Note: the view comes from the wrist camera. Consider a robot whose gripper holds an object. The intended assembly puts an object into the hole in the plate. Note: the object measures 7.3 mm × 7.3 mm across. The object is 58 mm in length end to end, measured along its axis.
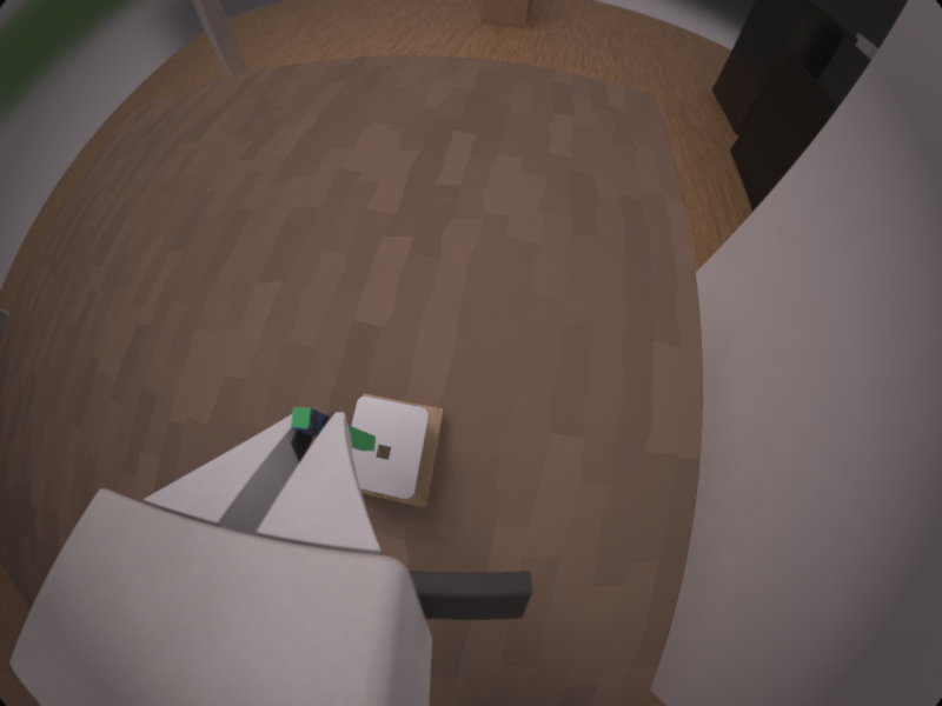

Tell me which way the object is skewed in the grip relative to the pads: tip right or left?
right

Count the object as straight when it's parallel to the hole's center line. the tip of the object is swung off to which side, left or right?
right

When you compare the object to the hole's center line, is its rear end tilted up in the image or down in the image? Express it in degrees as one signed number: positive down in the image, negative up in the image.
-3

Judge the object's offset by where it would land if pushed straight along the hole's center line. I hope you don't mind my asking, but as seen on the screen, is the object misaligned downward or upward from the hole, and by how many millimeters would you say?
Upward, 1.8 mm

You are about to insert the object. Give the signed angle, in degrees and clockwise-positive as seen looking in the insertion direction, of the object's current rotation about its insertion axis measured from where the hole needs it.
-10°

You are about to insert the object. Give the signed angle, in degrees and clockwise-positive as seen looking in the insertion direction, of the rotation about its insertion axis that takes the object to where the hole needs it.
+10°

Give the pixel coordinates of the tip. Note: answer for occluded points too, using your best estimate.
(368, 443)

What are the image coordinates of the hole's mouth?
(383, 452)

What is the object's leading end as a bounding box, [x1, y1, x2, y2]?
[360, 435, 375, 451]

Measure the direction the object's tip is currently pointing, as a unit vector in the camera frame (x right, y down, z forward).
[0.13, 0.37, 0.92]

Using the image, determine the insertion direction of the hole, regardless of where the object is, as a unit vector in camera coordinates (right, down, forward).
[-0.01, 0.33, 0.94]

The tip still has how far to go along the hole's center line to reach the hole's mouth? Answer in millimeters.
Hard to tell from nearly end-on: about 17 to 39 mm. A side view would help.

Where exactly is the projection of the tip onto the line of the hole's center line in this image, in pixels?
(367, 447)

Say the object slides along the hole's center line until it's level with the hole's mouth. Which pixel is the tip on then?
(384, 448)
